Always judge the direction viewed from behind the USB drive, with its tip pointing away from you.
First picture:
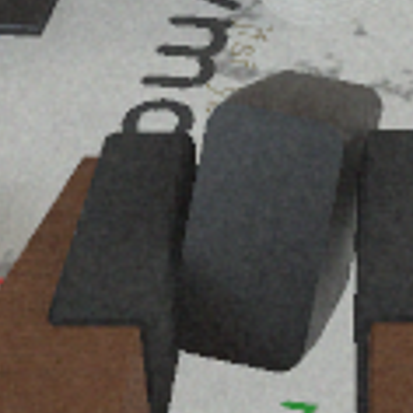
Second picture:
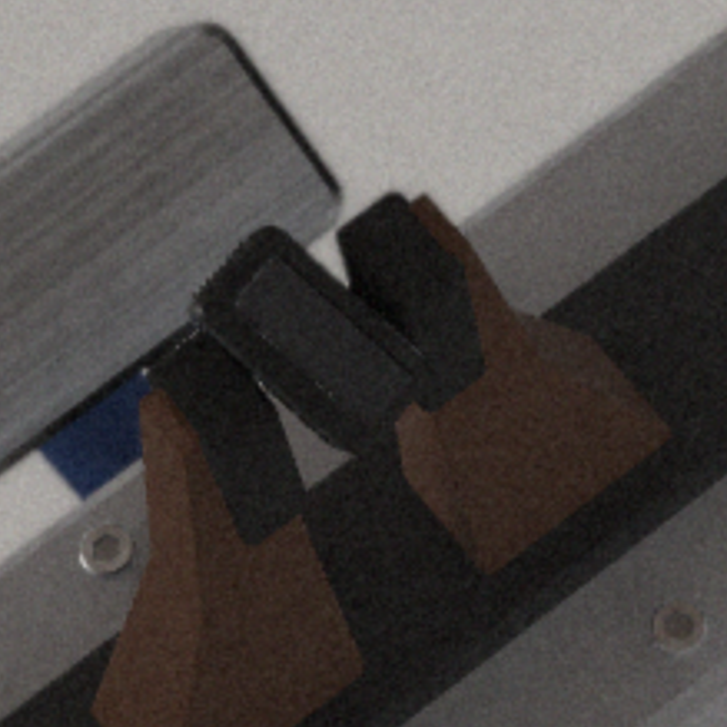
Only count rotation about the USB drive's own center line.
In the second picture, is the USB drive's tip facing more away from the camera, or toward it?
toward
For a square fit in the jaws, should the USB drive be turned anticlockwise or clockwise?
anticlockwise
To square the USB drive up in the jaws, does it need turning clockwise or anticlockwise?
anticlockwise
